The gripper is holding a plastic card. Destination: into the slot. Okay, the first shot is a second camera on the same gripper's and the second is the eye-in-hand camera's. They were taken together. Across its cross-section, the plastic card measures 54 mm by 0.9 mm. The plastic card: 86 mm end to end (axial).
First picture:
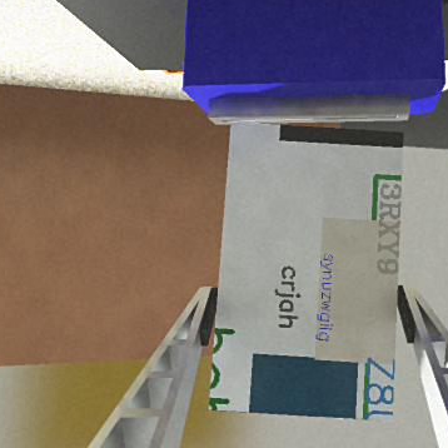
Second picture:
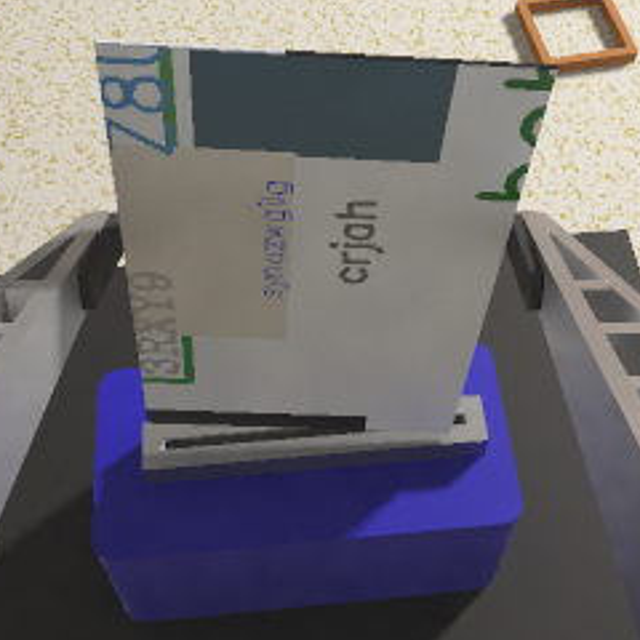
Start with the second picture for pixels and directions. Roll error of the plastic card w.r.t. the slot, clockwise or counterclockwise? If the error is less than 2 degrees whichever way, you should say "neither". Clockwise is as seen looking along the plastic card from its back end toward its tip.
clockwise

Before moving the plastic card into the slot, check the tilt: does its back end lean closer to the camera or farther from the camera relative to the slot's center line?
farther

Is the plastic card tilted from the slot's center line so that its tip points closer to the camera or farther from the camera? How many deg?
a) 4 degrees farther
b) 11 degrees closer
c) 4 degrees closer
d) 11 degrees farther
c

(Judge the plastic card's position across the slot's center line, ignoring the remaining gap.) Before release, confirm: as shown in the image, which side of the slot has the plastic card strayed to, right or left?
Left

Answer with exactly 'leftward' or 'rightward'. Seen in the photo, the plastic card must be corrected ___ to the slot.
rightward

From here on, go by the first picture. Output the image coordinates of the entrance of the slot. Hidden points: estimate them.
(308, 118)

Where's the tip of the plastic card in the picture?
(317, 127)

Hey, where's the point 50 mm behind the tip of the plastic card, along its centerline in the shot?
(307, 290)

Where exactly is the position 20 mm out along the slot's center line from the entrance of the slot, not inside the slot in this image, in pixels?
(308, 182)

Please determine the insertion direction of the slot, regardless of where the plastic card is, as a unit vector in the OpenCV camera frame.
[0.00, -0.98, 0.20]

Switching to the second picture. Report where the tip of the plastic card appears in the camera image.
(300, 426)

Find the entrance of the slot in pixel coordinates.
(315, 431)

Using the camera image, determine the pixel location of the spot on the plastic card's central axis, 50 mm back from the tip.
(313, 249)

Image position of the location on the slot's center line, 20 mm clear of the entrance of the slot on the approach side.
(314, 379)

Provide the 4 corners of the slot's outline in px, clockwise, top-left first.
(167, 440), (459, 415), (461, 423), (167, 448)

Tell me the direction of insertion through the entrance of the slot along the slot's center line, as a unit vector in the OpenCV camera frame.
[-0.02, 0.59, 0.81]

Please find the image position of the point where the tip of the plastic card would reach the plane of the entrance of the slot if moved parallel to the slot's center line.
(300, 433)

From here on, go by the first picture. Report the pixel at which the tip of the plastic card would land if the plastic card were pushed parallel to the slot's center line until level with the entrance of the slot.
(317, 118)

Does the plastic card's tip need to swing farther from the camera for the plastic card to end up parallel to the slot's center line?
yes

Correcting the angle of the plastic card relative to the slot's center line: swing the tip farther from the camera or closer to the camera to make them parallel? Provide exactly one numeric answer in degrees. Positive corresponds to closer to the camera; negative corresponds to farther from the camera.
-4
